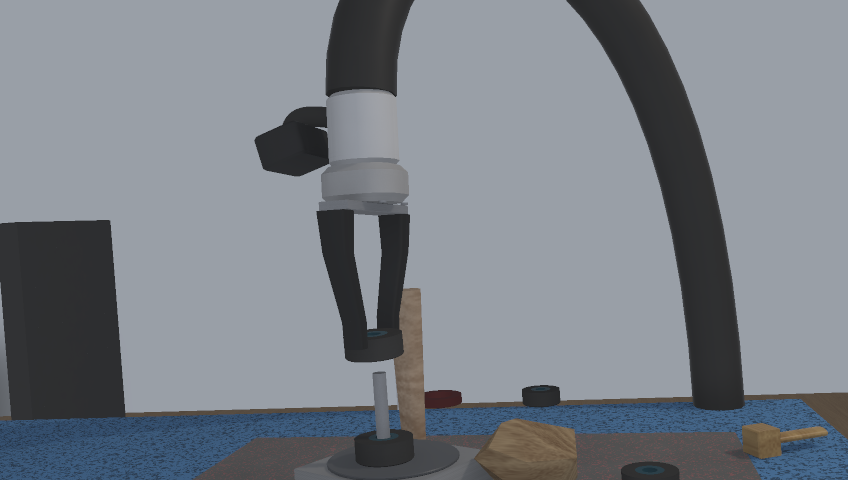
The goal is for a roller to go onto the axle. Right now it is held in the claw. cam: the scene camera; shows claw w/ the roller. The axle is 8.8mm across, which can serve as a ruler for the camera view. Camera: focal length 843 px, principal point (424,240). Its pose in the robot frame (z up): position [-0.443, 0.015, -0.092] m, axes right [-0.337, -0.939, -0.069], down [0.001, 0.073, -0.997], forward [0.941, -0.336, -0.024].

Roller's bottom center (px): (374,355)
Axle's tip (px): (379,372)
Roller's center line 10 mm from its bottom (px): (373,340)
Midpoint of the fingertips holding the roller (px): (373,344)
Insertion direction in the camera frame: [0.07, 1.00, 0.02]
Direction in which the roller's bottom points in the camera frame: [0.09, 0.99, 0.08]
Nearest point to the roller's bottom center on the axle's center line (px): (377,355)
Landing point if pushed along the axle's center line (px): (375,372)
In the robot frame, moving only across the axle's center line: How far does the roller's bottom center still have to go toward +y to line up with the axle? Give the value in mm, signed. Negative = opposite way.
-1.7
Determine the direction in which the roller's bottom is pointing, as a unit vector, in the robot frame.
[0.04, -0.04, -1.00]
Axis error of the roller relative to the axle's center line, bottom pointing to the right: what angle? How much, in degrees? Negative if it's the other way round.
1
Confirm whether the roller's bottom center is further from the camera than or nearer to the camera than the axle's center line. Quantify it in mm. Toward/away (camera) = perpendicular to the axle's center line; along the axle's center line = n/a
Hard to tell from this view: probably between 8.0 mm nearer and 7.0 mm further. A closer look or another angle would help.
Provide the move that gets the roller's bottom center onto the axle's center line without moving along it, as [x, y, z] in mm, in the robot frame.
[-1.6, -1.7, 0.0]
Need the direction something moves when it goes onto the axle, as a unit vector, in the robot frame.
[0.00, 0.00, -1.00]
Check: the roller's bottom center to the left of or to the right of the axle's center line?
Left
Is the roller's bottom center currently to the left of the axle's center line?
Yes
